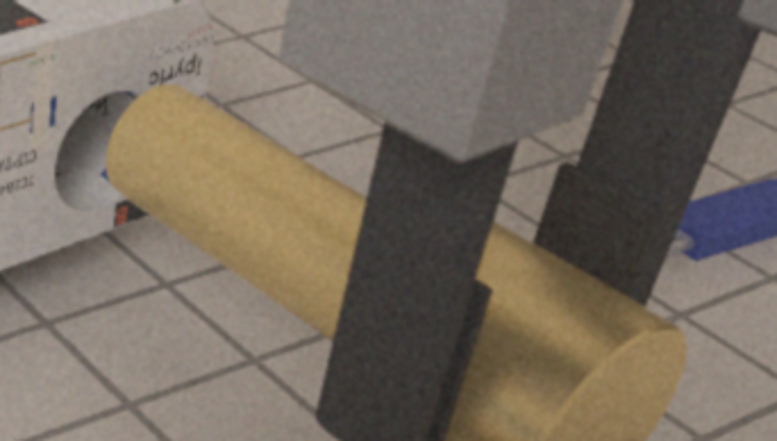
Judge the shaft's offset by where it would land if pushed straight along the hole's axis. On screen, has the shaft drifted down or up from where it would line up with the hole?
Up

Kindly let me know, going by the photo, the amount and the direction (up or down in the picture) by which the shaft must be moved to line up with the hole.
Down, 5.7 mm

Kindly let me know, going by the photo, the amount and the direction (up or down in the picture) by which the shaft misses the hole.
Up, 5.7 mm
